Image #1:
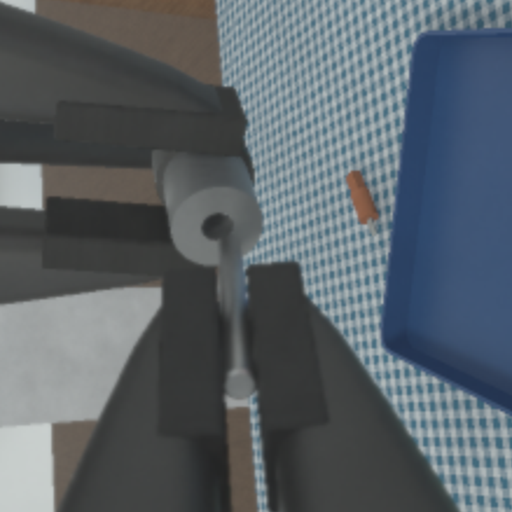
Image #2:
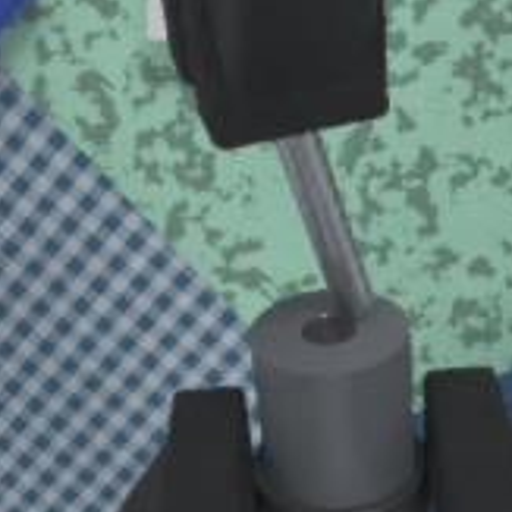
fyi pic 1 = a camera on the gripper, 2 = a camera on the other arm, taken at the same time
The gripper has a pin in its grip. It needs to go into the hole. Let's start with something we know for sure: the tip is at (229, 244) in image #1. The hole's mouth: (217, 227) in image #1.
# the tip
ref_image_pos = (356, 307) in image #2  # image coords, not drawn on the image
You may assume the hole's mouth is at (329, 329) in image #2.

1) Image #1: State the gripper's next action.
Swing the pin's rear end 4° to the right and 15° further from the camera, pivoting on its tip. Move the pin 1.2 mm to the left and 3.9 mm nearer to the camera. Then push it straight in.
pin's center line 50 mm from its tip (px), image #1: (239, 373)
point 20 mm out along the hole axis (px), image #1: (234, 291)
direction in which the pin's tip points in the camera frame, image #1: [-0.02, -0.31, 0.95]
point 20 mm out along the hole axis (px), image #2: (315, 156)
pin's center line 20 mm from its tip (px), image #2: (304, 158)
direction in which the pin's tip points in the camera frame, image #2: [0.27, 0.71, 0.65]
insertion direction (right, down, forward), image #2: [0.07, 0.84, 0.54]
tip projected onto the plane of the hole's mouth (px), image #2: (357, 314)
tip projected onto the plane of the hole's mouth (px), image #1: (228, 242)
